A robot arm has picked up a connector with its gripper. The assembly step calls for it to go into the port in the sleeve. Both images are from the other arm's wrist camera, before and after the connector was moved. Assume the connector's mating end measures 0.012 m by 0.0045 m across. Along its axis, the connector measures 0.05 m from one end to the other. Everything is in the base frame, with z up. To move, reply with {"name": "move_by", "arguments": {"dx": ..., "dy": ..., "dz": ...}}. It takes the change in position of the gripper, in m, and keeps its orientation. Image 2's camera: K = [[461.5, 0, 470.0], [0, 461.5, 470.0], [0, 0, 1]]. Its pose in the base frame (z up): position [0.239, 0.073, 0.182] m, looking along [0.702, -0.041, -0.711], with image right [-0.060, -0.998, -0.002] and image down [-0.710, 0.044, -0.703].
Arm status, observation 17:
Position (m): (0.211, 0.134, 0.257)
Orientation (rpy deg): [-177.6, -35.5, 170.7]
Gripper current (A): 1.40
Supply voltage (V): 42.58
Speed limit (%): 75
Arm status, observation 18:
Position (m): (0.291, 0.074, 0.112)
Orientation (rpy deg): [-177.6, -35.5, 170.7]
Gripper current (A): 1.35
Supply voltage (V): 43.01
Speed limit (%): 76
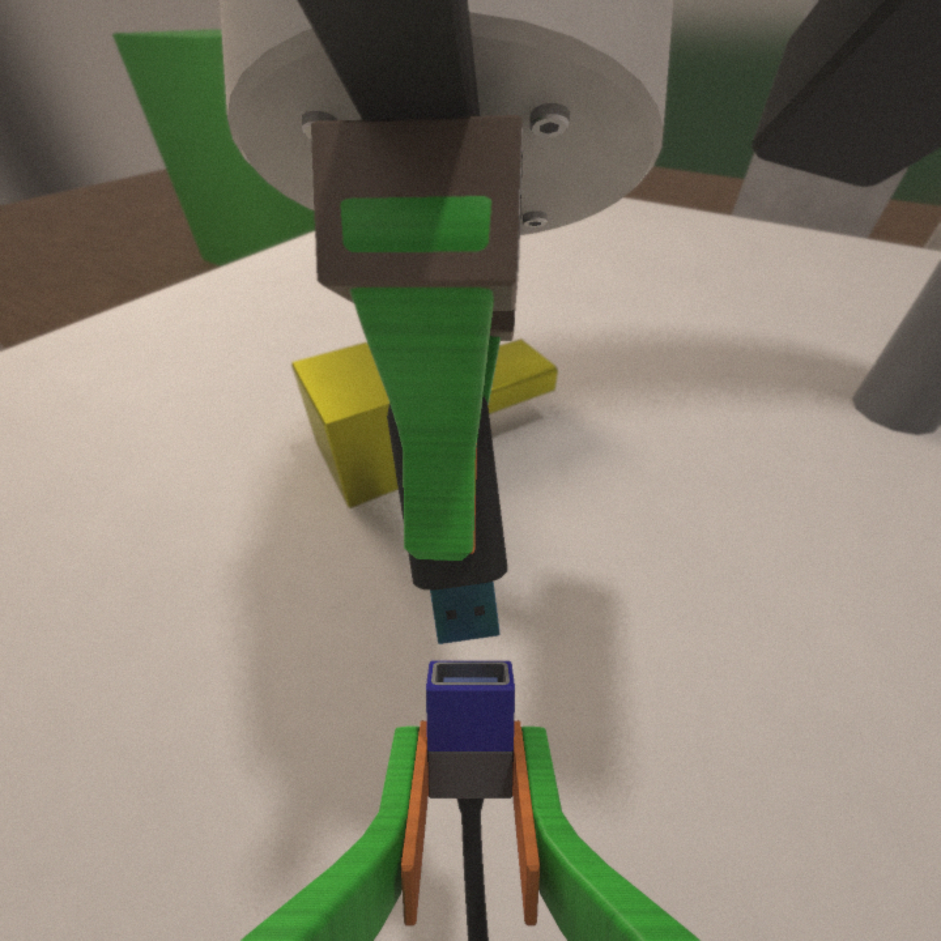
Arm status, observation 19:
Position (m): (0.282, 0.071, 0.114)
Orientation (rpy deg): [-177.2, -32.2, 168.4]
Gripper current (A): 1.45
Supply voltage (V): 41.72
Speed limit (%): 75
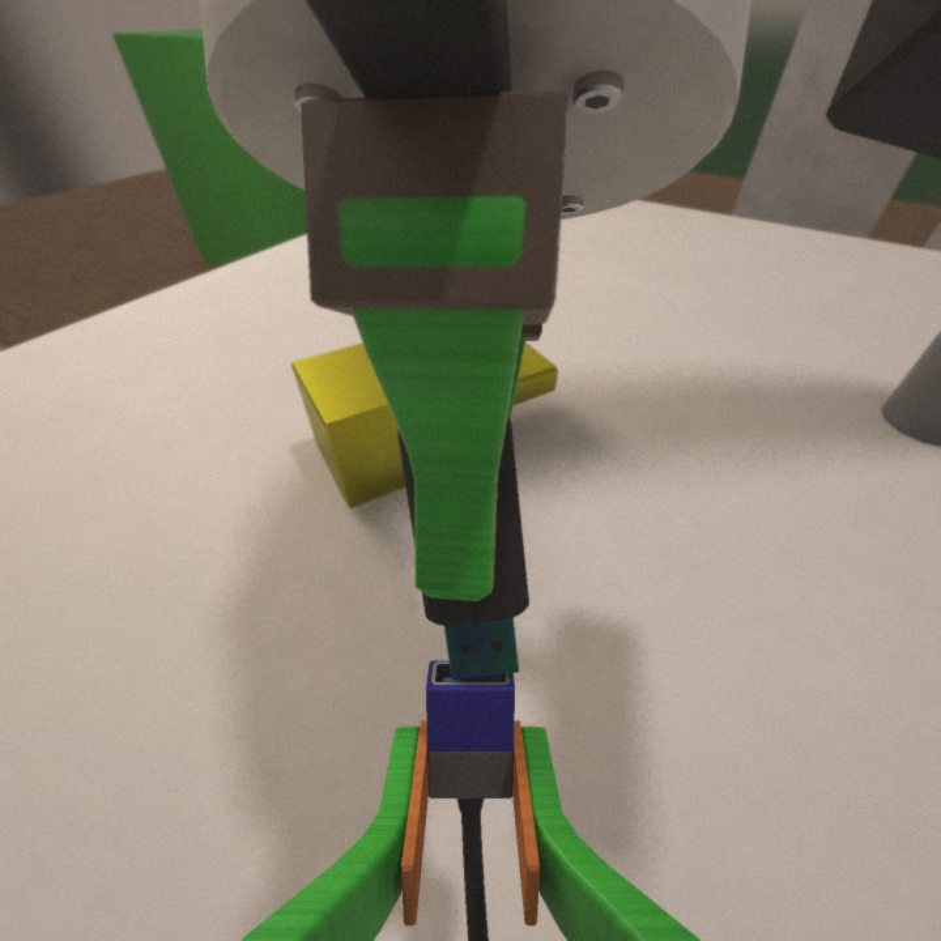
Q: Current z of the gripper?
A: 0.114
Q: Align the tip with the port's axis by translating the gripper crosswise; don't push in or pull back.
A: {"name": "move_by", "arguments": {"dx": 0.000, "dy": 0.003, "dz": 0.000}}
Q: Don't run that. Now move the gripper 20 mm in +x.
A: {"name": "move_by", "arguments": {"dx": 0.020, "dy": 0.000, "dz": 0.000}}
